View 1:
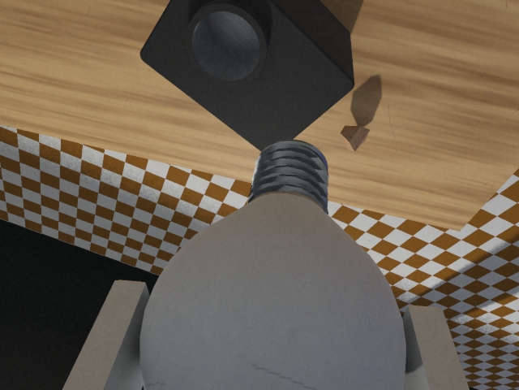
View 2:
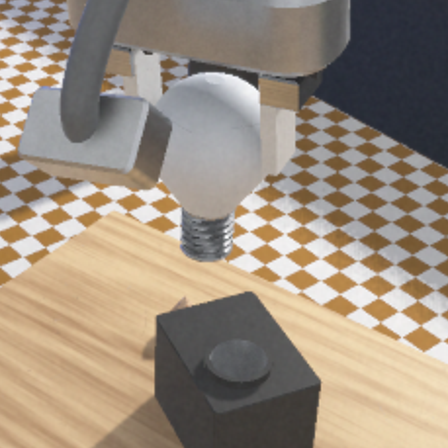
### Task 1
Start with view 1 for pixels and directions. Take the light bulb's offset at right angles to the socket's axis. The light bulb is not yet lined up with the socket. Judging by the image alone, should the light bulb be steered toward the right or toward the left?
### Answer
Toward the left

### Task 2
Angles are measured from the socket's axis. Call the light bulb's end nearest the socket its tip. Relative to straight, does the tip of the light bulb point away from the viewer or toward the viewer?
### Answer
toward

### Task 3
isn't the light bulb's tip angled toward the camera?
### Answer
yes

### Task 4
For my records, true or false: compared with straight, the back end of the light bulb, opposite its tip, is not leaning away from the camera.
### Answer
False

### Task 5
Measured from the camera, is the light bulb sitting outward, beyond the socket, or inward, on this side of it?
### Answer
Outward

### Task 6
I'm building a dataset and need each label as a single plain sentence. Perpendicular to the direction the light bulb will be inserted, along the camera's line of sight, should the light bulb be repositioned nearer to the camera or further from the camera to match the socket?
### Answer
It should be repositioned nearer to the camera.
